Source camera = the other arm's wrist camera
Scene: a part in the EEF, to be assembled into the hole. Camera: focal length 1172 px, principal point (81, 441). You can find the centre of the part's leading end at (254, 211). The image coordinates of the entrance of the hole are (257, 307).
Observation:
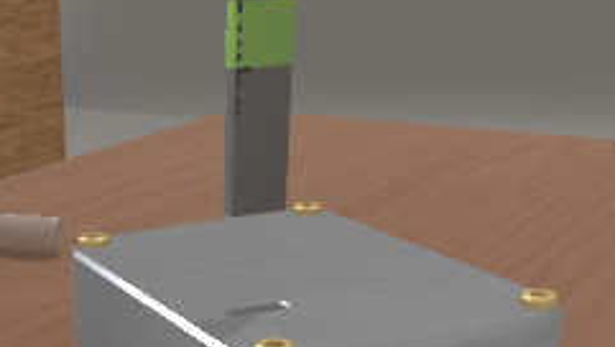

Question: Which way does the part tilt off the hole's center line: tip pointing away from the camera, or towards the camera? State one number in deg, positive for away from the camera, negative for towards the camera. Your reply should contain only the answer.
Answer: 0
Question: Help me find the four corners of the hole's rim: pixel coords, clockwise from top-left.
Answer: (223, 309), (277, 299), (291, 306), (235, 316)
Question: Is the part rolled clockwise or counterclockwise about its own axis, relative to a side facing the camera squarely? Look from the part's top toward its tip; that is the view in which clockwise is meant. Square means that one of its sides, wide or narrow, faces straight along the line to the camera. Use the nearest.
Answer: counterclockwise
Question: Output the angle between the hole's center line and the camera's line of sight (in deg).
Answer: 71°
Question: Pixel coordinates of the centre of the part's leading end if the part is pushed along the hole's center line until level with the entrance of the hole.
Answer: (252, 305)
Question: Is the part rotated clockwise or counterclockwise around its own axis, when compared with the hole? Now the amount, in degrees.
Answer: 0°
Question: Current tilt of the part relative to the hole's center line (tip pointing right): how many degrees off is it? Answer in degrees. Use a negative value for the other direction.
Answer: 0
